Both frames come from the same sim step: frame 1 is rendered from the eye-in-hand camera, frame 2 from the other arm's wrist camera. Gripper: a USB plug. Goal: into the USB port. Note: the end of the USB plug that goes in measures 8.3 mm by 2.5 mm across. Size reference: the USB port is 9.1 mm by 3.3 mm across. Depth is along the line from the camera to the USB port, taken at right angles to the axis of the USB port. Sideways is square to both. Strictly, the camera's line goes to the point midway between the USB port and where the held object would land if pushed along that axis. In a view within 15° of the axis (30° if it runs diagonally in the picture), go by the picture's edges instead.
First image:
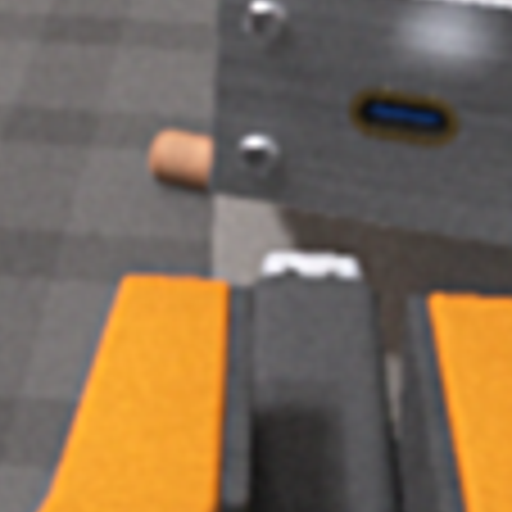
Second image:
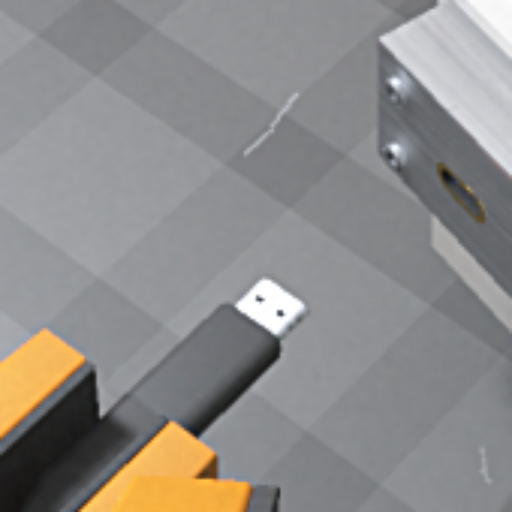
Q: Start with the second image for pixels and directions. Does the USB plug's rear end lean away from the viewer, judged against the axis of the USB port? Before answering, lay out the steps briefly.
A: If it were straight, the USB plug would be seen about 73° from end-on
It's seen about 63° from end-on
Its rear end leans 73 - 63 = 10° toward the viewer, so its tip points away from the viewer
Answer: no
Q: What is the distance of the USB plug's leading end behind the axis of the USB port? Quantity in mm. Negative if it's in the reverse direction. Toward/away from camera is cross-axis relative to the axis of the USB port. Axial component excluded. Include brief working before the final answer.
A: The second image: tip at (286, 296), USB port at (461, 192)
The first image: tip at (311, 267), USB port at (403, 117)
Let g be the gap along the axis, d the offset away from the second image's camera, and s the offset downward in the second image
s ≈ -0.1 mm
In the second image it looks 27.6 mm out along the axis: 0.92 g + 0.38 d = 27.6
In the first image it looks 15.4 mm out along the axis: 0.42 g + 0.9 d + 0.12 s = 15.4
Solving: g = 28.4 mm, d = 3.9 mm
Answer: 3.9
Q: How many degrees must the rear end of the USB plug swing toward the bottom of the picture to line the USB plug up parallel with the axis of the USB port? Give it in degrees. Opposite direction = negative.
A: -12
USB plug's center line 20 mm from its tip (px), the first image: (316, 376)
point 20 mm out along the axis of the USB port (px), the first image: (358, 197)
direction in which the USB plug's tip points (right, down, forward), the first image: [0.07, -0.23, 0.97]
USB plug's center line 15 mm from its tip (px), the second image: (212, 367)
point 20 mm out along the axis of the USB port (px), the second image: (343, 262)
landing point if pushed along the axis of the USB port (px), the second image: (451, 198)
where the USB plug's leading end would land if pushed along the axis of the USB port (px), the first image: (380, 146)
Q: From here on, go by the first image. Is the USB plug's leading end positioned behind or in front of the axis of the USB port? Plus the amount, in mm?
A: 4.0 mm behind
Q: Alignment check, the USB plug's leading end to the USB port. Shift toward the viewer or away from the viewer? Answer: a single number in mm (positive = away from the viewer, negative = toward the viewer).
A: -4.0
